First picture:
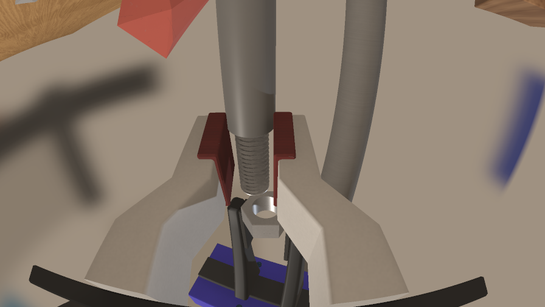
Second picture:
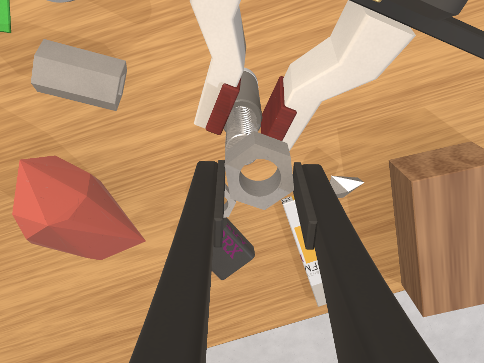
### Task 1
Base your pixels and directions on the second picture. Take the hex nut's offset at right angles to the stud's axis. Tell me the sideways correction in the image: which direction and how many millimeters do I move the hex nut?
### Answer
Left, 4.9 mm
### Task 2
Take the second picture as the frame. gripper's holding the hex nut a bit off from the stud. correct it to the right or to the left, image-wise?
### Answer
to the left
